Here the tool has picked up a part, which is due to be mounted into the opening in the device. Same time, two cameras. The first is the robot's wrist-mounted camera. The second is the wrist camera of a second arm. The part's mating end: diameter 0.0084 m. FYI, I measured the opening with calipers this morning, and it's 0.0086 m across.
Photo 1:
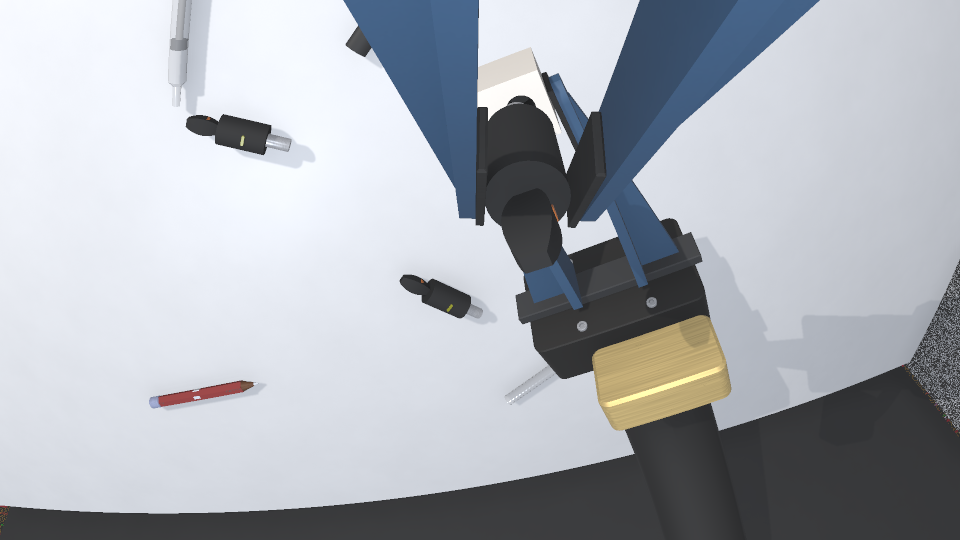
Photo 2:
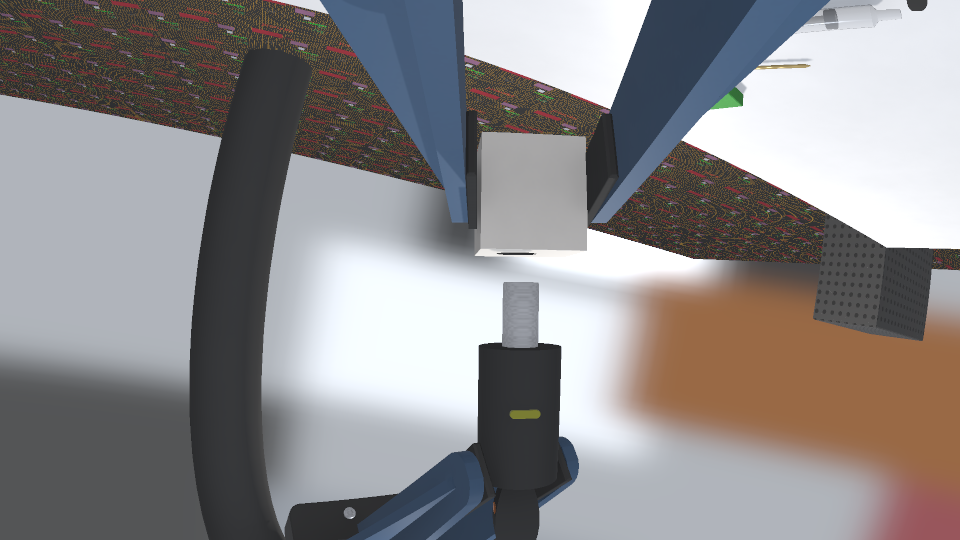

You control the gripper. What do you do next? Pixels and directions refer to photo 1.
Shift the part 2 mm to the right and 1 mm away from the viewer. Then guide it straight in.
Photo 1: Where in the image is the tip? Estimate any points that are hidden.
[516, 114]
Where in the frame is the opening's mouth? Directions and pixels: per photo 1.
[521, 109]
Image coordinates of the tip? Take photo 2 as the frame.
[521, 282]
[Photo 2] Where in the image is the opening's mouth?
[516, 253]
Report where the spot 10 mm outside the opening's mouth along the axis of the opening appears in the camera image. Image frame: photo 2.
[516, 297]
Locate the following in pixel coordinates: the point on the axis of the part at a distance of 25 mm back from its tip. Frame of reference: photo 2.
[519, 389]
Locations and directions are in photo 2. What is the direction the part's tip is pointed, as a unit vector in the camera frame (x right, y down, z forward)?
[0.01, -1.00, 0.05]
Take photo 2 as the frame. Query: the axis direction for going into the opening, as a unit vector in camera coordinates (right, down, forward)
[0.01, -1.00, 0.05]
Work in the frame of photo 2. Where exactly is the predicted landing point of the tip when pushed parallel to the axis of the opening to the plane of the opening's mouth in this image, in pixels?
[521, 254]
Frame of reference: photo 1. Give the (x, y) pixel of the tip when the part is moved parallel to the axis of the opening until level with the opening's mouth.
[515, 106]
